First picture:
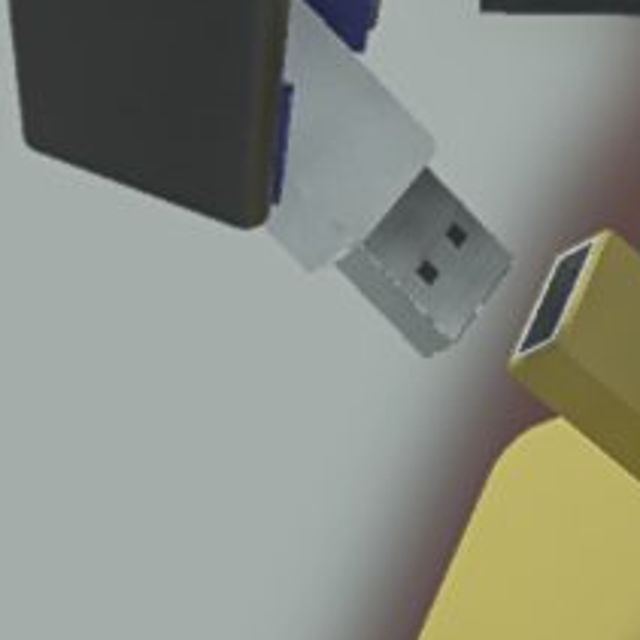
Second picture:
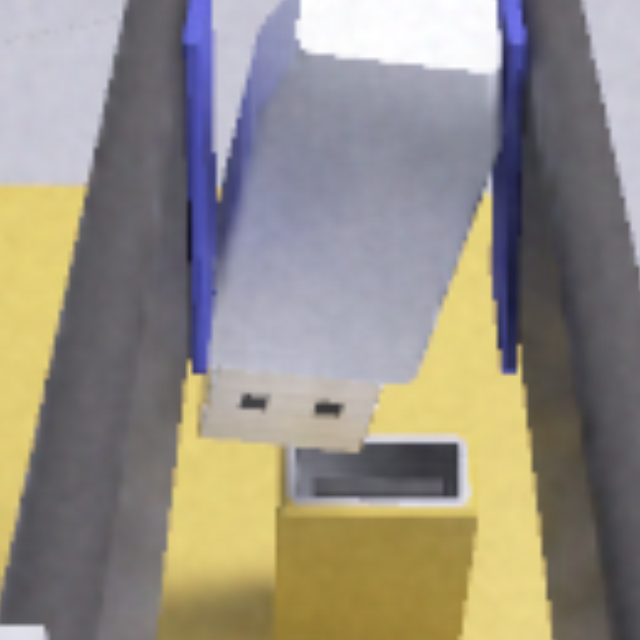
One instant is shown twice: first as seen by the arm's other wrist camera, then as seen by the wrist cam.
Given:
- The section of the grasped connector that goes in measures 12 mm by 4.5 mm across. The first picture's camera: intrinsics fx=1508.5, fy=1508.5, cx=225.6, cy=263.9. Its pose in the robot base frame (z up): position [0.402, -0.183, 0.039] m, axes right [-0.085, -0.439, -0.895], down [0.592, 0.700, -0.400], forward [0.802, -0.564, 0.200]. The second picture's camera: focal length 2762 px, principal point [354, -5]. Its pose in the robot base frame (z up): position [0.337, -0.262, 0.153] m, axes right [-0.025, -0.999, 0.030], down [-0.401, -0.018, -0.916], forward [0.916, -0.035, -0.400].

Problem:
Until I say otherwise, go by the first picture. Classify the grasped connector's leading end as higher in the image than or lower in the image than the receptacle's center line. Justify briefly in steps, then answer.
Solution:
Tip at [471, 309], receptacle at [556, 297]
Gap along the axis ≈ 7.0 mm
Pushed straight in, it lands at [529, 358]
Its miss has a component of 63.6 px toward the bottom of the picture
Scale that way ≈ 11.2 px/mm
Offset = 63.6 / 11.2 = 5.7 mm
Answer: lower
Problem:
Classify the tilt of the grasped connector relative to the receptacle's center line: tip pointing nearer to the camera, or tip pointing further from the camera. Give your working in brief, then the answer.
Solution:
If it were straight, the grasped connector would be seen about 71° from end-on
It's seen about 77° from end-on
Its tail end leans 77 - 71 = 6° further from the camera, so its tip points nearer to the camera
Answer: nearer
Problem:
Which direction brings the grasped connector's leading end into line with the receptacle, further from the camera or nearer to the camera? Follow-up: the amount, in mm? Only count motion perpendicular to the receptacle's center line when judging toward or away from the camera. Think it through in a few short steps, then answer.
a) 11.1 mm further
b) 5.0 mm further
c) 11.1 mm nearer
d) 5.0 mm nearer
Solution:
The first picture: tip at [471, 309], receptacle at [556, 297]
The second picture: tip at [279, 420], receptacle at [378, 470]
Let g be the gap along the axis, d the offset away from the first picture's camera, and s the offset downward in the first picture
s ≈ 5.7 mm
In the first picture it looks 4.8 mm out along the axis: 0.94 g + 0.35 d - 0.01 s = 4.8
In the second picture it looks -7.5 mm across the axis (right is positive): 0.58 d - 0.81 s = -7.5
Solving: g = 7.0 mm, d = -5.0 mm
Answer: b
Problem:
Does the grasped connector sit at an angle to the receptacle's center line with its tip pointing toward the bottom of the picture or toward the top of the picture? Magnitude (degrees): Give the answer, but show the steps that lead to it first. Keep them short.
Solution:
Tip at [471, 309]
20 mm back along its center line: [313, 144]
If it were straight, that would be at [299, 164]
The difference has a component of 23.6 px toward the top of the picture
At about 11.71 px/mm, that's 23.6 / 11.71 = 2.0 mm
Its tail end leans asin(2.0 / 20) = 6° that way, so its tip points toward the bottom of the picture
Answer: down, 6°
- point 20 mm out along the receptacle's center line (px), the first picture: [394, 158]
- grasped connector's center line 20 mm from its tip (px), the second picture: [325, 265]
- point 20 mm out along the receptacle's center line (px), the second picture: [391, 323]
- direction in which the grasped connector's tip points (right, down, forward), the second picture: [-0.18, 0.63, 0.75]
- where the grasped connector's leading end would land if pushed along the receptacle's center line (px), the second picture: [277, 469]
